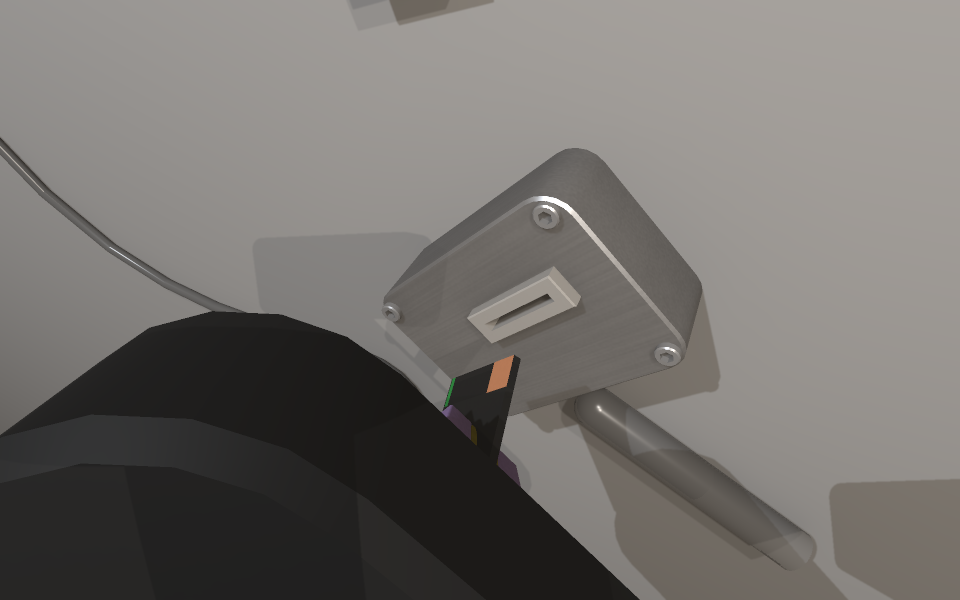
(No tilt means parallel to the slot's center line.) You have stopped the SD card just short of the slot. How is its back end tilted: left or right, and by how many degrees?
Right, 13°
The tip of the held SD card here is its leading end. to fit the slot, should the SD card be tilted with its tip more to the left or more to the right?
right
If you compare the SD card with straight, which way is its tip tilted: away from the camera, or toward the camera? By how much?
Toward the camera, 8 degrees
